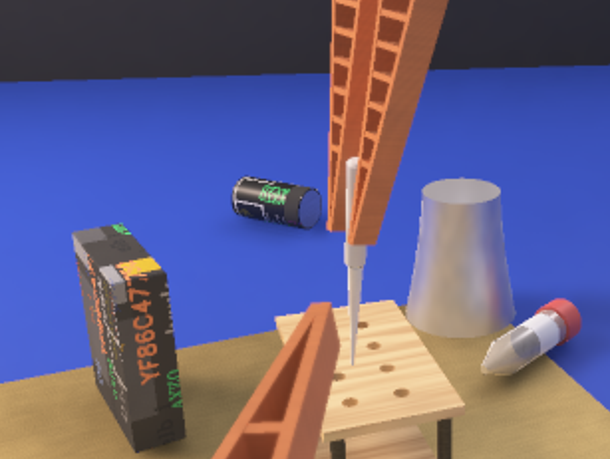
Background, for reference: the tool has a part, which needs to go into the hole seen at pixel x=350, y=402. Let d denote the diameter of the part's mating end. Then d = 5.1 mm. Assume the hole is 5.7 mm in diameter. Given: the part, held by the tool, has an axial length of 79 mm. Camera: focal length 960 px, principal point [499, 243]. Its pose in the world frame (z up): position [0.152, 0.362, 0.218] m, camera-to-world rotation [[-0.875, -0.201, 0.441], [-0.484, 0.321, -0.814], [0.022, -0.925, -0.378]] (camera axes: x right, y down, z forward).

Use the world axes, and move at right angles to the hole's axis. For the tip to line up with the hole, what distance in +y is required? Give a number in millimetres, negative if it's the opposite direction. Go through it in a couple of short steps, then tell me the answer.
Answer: Move right ≈ -1.4 mm, along [-0.78, -0.62, 0.00]
Move away from the camera ≈ -6.8 mm, along [0.62, -0.78, 0.00]
y: -1.4 × -0.62 + -6.8 × -0.78 = 6.2 mm
Answer: 6.2
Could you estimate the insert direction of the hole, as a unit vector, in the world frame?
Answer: [0.00, 0.00, -1.00]
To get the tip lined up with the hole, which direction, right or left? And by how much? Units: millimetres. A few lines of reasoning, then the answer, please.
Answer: Tip at [352, 364], hole at [350, 402]
Gap along the axis ≈ 10.6 mm
Pushed straight in, it lands at [353, 391]
Its miss has a component of 4.2 px right
Scale that way ≈ 2.98 px/mm
Offset = 4.2 / 2.98 = 1.4 mm
Answer: 1.4 mm left
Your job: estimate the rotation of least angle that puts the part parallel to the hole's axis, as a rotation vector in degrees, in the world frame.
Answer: [8, 10, 0]
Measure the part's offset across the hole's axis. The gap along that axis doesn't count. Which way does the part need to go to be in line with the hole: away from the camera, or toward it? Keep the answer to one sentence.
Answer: It needs to go toward the camera.
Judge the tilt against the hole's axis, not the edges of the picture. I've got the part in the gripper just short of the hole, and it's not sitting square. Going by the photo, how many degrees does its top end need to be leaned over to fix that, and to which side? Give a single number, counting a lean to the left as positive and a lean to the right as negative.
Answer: 3°
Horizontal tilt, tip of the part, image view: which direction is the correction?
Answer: Right
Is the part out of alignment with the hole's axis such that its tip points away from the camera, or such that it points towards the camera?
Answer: Away
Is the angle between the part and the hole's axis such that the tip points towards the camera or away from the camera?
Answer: Away
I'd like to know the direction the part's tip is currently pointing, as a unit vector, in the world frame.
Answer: [0.17, -0.13, -0.98]
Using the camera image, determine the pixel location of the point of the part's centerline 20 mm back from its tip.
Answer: [353, 318]
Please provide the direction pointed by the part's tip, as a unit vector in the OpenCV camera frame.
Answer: [-0.10, 0.83, 0.55]
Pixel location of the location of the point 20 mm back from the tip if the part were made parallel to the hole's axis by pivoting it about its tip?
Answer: [350, 311]
